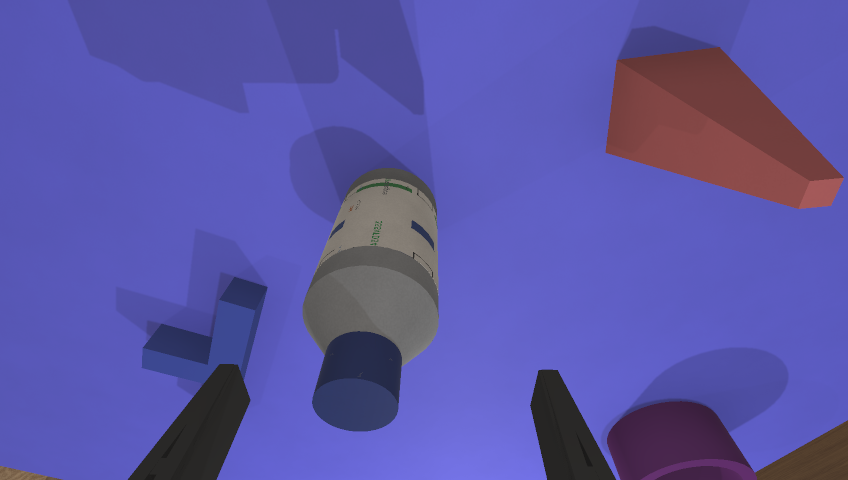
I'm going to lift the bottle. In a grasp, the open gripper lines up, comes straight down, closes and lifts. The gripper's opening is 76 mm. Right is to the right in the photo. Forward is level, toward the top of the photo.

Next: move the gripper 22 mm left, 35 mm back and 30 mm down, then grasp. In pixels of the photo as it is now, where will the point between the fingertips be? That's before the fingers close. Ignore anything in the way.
[340, 377]

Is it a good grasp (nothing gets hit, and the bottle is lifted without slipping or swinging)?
Yes.
